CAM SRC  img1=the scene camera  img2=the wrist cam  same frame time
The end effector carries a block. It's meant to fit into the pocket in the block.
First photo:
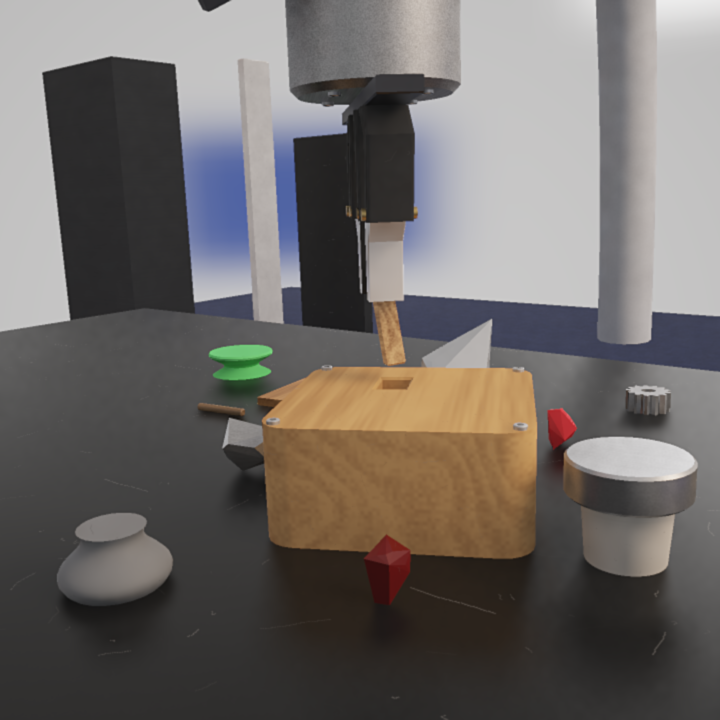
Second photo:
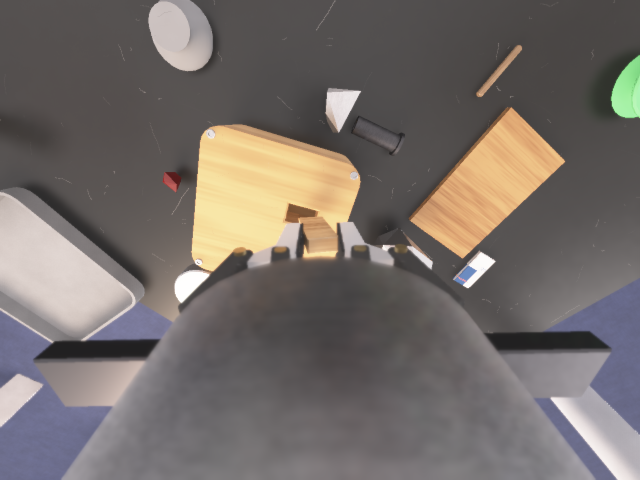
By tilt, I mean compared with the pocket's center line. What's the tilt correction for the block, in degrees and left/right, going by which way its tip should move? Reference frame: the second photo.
8° right
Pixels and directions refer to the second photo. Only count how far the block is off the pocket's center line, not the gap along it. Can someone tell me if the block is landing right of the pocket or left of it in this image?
It's landing right of it.
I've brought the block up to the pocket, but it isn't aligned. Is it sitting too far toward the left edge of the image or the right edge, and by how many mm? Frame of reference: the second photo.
The right edge, 6.0 mm
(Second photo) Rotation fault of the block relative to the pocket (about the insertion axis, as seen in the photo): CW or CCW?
CCW
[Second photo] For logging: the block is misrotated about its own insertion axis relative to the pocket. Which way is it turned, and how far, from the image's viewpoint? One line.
counterclockwise 17 degrees
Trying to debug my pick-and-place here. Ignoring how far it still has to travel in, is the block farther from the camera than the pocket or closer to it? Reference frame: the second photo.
Farther
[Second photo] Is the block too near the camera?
No
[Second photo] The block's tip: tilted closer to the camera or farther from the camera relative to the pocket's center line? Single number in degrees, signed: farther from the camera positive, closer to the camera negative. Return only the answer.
+9
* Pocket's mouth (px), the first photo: [393, 383]
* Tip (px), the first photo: [394, 363]
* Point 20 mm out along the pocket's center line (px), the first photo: [392, 335]
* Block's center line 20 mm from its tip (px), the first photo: [386, 316]
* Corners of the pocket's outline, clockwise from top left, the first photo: [382, 377], [411, 377], [405, 389], [374, 388]
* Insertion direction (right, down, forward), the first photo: [0.03, 0.98, 0.21]
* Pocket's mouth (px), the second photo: [301, 216]
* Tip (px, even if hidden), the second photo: [310, 222]
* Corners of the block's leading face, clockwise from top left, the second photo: [299, 218], [320, 217], [321, 226], [300, 228]
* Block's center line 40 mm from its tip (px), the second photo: [322, 243]
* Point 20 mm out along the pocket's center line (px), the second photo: [299, 228]
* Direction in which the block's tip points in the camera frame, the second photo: [-0.17, -0.31, 0.94]
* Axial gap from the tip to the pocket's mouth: 6.7 mm
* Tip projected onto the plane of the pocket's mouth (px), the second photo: [310, 218]
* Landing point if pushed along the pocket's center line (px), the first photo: [395, 379]
